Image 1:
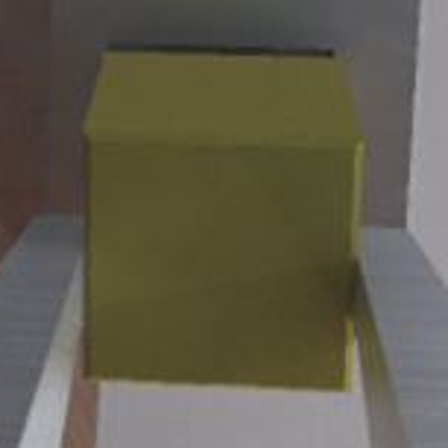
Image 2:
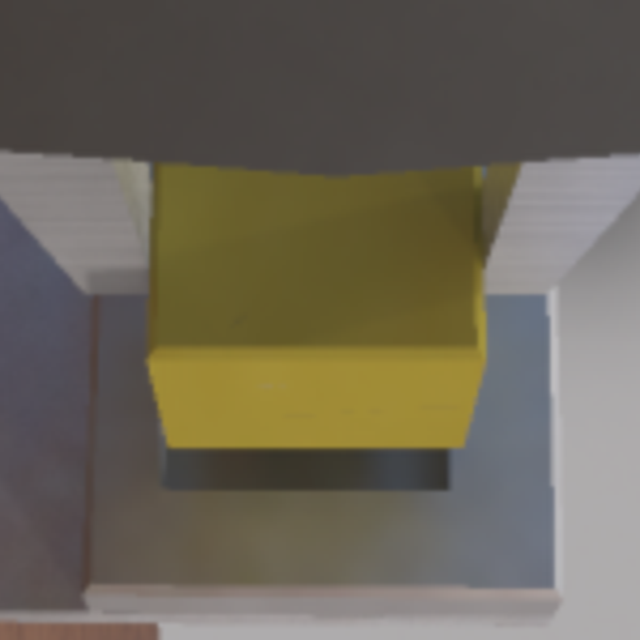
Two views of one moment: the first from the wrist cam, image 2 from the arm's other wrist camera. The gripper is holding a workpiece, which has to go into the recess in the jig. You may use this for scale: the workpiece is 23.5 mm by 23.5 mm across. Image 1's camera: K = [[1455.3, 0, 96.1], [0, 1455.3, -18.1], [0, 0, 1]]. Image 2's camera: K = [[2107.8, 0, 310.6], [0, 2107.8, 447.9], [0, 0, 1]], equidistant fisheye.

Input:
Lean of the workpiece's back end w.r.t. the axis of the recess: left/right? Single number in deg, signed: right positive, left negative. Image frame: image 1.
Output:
0

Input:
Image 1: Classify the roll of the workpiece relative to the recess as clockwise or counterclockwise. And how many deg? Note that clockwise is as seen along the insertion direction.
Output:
0°

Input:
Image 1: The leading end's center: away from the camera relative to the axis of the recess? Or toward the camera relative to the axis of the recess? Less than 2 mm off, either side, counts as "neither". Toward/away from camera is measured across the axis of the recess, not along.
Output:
neither

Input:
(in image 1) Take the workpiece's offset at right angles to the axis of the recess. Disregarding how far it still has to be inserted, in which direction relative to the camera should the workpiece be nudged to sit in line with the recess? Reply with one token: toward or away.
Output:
away

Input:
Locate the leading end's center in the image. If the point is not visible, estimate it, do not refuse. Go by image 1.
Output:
[221, 163]

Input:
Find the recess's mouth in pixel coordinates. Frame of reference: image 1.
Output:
[214, 154]

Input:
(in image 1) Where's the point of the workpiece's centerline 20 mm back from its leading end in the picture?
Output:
[219, 244]

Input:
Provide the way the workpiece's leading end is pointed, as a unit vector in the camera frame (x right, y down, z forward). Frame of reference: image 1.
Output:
[0.09, -0.24, 0.97]

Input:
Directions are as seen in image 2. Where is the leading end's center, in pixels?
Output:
[315, 311]

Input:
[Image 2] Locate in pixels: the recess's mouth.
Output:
[306, 351]

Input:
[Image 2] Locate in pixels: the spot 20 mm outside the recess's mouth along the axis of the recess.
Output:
[305, 269]

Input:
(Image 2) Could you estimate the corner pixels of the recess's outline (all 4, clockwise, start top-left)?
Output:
[167, 217], [447, 219], [451, 491], [159, 489]

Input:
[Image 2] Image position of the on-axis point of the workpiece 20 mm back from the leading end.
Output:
[316, 222]

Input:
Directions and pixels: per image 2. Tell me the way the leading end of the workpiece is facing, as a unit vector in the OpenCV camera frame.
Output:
[0.00, 0.26, 0.96]

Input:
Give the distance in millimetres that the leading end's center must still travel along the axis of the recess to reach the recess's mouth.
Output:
6 mm

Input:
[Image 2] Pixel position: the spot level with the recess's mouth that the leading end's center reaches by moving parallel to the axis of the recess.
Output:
[315, 335]

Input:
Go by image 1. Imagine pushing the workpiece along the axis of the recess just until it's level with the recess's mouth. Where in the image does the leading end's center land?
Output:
[221, 142]
